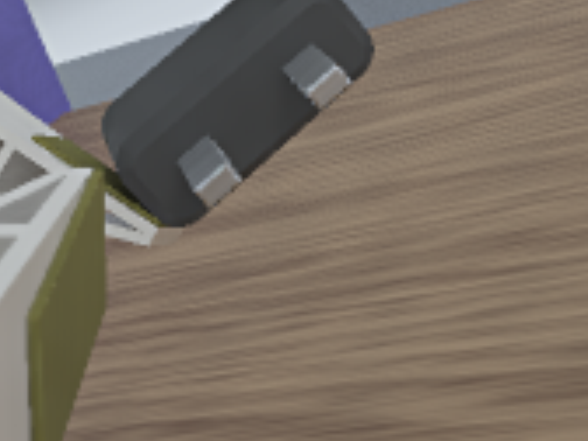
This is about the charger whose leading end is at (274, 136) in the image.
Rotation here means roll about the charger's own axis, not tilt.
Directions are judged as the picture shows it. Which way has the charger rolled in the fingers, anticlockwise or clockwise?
Clockwise

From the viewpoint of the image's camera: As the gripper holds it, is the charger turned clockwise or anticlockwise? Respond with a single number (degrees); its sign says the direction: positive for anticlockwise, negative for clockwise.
-18

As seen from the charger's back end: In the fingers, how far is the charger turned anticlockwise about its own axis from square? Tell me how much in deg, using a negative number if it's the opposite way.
18
